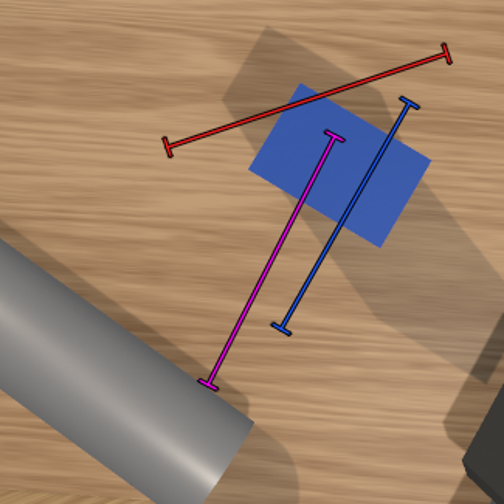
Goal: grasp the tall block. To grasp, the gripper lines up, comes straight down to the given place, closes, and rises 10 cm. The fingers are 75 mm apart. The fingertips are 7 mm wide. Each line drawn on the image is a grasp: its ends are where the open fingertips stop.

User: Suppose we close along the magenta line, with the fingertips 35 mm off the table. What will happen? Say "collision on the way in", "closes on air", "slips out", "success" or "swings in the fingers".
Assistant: collision on the way in
